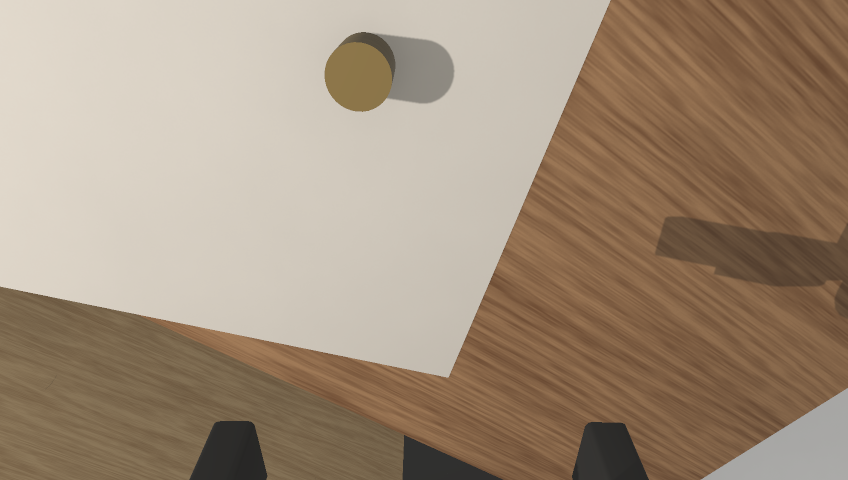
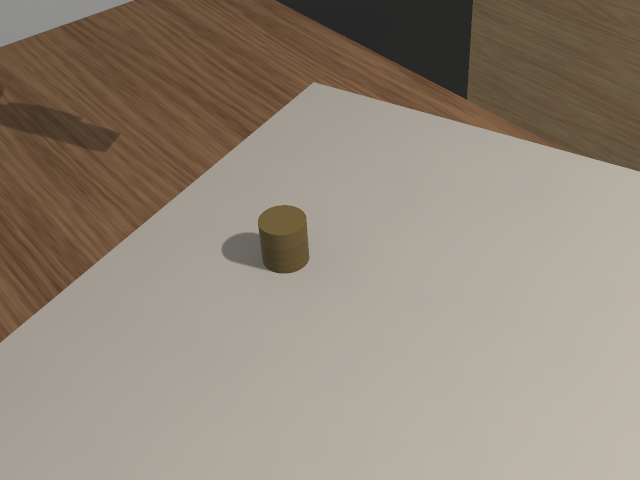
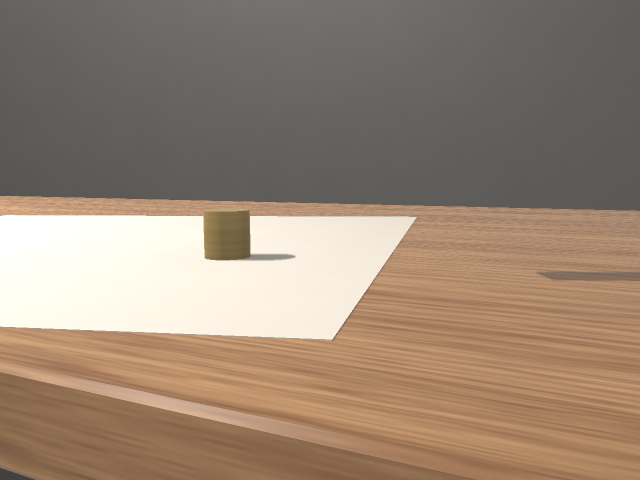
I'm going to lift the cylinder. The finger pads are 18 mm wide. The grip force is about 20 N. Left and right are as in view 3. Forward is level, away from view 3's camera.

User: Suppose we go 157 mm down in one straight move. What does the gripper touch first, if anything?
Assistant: The table
